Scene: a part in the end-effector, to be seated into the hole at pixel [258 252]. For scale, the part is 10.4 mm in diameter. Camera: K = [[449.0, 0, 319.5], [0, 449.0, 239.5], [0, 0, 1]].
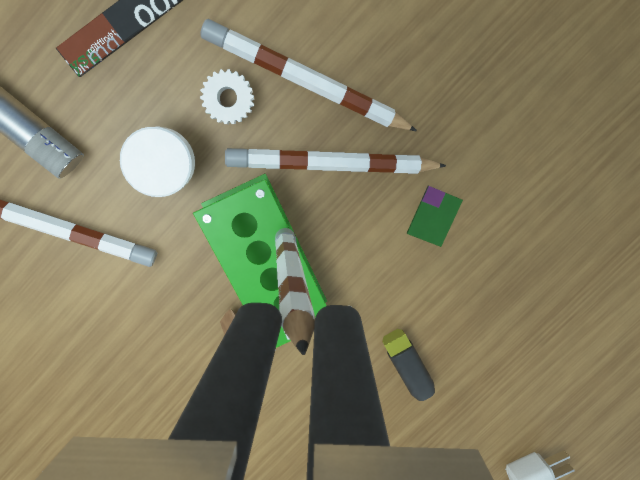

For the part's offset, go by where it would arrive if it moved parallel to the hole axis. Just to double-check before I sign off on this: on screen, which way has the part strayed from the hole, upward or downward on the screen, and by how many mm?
Upward, 9.5 mm

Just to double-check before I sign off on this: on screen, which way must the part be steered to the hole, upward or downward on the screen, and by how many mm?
Downward, 9.5 mm

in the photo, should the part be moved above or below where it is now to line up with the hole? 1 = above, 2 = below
2

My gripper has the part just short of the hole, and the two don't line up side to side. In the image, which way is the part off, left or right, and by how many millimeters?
Right, 14.0 mm

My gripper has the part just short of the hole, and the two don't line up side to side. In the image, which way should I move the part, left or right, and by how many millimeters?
Left, 14.0 mm
